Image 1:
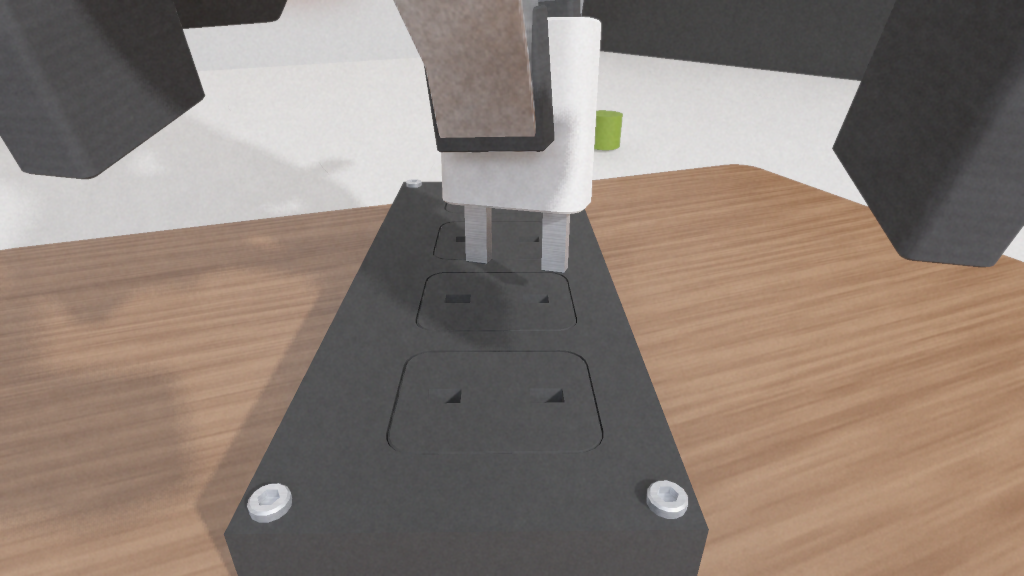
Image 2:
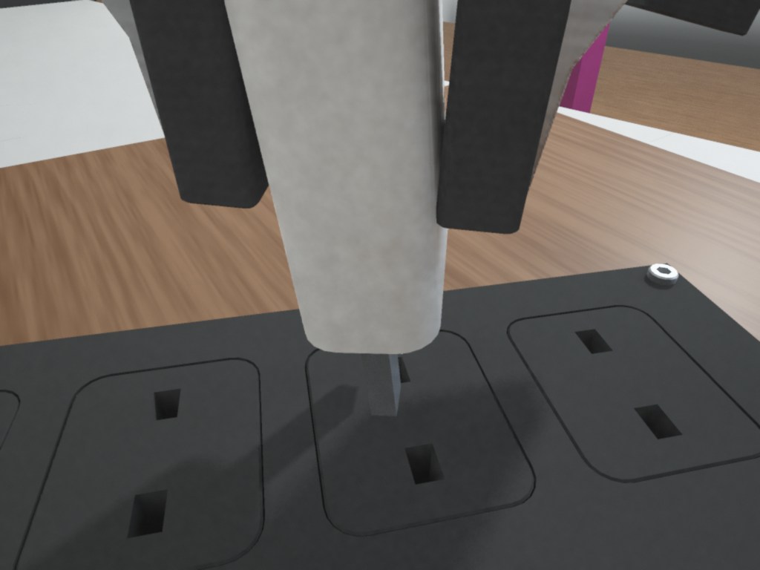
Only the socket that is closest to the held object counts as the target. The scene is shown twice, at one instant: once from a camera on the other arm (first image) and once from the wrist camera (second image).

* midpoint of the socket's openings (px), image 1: [496, 298]
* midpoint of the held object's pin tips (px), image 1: [516, 265]
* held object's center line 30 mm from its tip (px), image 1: [516, 155]
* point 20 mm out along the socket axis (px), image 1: [496, 232]
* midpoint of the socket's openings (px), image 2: [407, 412]
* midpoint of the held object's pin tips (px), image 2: [394, 354]
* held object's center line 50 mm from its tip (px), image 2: [360, 59]
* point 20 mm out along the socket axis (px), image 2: [411, 327]
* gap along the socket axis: 10 mm
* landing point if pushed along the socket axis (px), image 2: [394, 392]
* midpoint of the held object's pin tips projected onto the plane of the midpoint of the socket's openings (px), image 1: [515, 296]
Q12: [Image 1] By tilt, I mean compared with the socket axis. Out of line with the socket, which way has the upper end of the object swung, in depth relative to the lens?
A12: Away from the lens
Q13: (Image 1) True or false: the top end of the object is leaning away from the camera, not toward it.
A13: True
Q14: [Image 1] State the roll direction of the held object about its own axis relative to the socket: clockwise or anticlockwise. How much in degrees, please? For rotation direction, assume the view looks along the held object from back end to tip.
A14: clockwise, 20 degrees
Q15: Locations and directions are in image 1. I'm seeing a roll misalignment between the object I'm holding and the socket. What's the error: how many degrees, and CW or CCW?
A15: 20° CW
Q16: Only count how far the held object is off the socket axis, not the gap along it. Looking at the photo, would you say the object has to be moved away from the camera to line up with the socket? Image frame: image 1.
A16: No
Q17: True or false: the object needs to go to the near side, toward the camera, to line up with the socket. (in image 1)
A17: True
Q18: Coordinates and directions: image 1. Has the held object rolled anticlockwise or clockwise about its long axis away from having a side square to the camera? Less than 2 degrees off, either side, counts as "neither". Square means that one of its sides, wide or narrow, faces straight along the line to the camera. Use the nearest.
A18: clockwise
